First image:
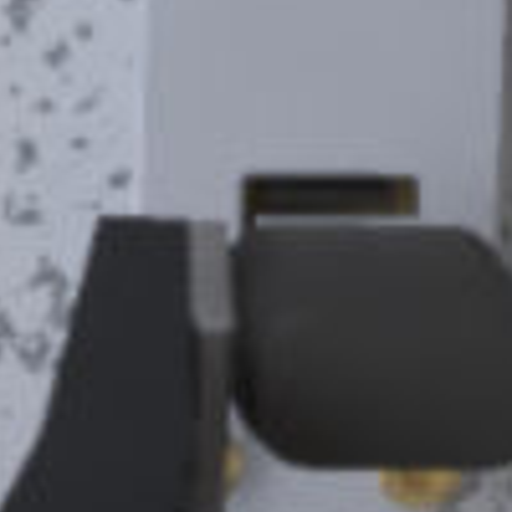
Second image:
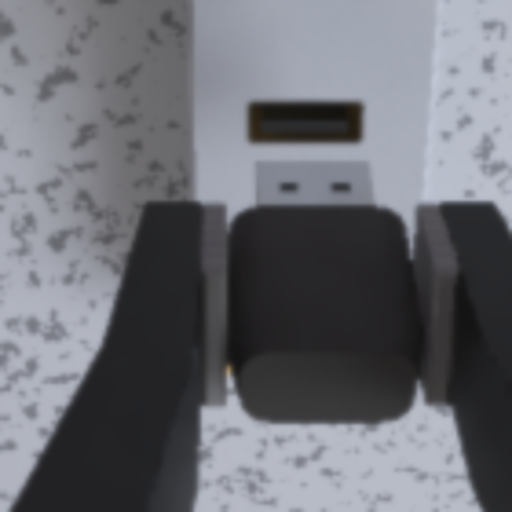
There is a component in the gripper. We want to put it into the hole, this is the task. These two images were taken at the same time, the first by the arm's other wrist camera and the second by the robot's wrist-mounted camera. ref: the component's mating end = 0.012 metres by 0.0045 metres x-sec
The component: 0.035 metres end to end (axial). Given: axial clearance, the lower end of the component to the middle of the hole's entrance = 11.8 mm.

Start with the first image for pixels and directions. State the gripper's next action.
It's lined up and straight, so slide it straight in.
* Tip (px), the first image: (341, 249)
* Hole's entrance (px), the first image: (329, 211)
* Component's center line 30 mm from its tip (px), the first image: (392, 373)
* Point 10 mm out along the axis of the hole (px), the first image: (341, 242)
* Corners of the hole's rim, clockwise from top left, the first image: (244, 175), (416, 178), (412, 247), (241, 244)
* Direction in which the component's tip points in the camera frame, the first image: [0.06, -0.10, 0.99]
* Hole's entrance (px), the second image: (305, 122)
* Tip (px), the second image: (311, 177)
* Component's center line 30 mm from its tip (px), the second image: (325, 354)
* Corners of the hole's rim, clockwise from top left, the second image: (248, 101), (363, 102), (361, 143), (248, 142)
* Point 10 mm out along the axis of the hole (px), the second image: (309, 169)
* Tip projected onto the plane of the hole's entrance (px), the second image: (306, 122)
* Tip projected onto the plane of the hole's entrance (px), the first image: (327, 212)
